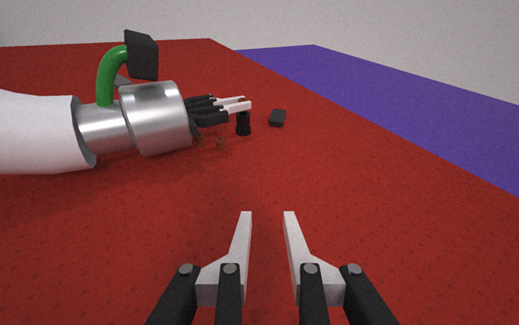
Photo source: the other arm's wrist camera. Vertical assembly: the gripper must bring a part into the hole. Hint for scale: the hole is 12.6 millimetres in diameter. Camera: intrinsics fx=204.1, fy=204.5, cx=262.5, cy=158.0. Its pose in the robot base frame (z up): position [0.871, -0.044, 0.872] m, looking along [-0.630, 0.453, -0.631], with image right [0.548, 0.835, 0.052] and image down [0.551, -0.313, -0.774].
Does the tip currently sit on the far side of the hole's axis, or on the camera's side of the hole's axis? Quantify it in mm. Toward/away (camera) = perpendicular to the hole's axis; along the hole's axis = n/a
Unclear from this view: probably between 12 mm to the camera's side and 1 mm to the far side. I'd look again from closer, or from another side.
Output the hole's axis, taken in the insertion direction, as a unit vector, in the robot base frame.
[0.00, 0.00, -1.00]
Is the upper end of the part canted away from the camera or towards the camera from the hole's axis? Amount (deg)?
Can't tell exactly from this view: somewhere between 9° towards and 28° away. I'd look again from closer, or from another side.
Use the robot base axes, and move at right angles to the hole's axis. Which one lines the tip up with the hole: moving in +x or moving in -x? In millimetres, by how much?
Can't tell exactly from this view: probably between 8 mm -x and 2 mm +x. I'd look again from closer, or from another side.
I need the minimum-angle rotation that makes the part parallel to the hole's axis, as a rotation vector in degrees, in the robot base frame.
[0, 0, 0]
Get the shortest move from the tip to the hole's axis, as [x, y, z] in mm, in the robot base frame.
[-0.8, 0.2, 0.0]
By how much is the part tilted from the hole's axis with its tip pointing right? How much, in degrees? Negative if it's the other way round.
0
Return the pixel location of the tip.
(243, 110)
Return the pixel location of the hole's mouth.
(243, 113)
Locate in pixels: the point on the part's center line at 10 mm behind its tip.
(243, 103)
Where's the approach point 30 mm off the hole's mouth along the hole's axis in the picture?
(242, 92)
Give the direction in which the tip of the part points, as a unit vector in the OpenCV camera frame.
[-0.05, 0.77, 0.63]
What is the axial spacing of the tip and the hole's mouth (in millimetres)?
5
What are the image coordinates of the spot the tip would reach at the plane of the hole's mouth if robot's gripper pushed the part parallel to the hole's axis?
(243, 113)
